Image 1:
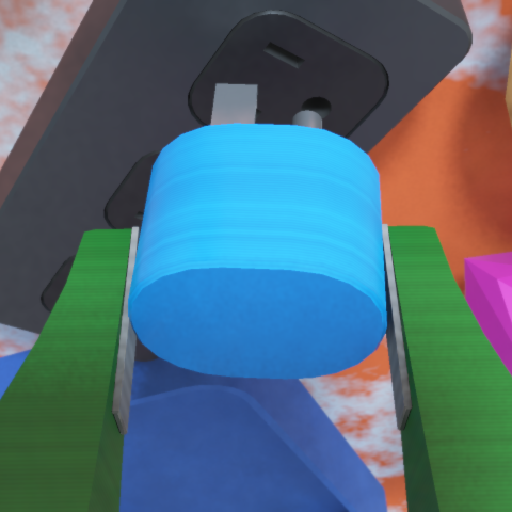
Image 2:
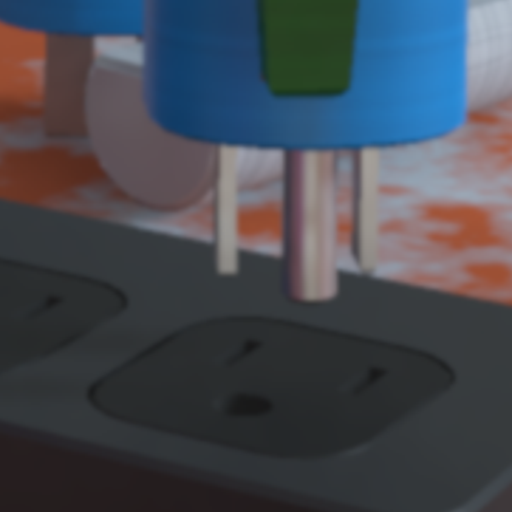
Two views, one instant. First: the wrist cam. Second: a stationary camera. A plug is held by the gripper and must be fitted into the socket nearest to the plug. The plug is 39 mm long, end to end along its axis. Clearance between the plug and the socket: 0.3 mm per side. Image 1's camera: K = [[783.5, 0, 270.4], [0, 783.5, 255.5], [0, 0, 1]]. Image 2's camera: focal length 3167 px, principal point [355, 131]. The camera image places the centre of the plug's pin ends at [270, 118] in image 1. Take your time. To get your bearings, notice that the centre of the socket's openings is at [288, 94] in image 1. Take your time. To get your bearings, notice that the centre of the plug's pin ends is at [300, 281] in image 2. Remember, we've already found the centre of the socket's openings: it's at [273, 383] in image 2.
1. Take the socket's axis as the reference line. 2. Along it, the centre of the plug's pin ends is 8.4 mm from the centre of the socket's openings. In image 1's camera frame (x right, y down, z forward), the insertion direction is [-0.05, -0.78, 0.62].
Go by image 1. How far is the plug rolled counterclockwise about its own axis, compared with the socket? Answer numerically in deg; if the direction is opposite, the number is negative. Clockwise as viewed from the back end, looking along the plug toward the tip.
33
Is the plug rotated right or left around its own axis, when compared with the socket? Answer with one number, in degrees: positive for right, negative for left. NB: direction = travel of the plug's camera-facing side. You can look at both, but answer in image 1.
-33
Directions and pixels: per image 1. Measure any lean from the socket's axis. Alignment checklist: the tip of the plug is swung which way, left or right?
right
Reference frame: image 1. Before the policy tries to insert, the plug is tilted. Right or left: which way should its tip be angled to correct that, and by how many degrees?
Left, 5 degrees
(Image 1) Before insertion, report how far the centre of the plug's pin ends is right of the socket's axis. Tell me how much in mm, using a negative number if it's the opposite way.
-3.2
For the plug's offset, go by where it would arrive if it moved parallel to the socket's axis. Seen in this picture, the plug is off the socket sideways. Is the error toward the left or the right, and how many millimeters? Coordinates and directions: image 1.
Toward the left, 3.2 mm
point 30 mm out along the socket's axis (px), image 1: [300, 230]
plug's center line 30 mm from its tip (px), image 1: [260, 270]
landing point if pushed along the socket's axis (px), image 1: [268, 83]
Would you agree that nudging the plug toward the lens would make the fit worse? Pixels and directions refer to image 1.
Yes
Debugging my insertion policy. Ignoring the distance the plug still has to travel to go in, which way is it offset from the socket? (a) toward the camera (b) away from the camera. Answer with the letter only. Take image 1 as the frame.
a
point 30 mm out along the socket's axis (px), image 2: [287, 58]
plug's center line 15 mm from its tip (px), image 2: [302, 116]
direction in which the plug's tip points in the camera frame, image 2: [-0.01, 0.98, 0.21]
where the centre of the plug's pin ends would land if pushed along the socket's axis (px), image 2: [296, 369]
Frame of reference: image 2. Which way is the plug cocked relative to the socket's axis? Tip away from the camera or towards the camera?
towards
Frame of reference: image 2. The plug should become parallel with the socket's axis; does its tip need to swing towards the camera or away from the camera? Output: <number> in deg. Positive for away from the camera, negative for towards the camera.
5
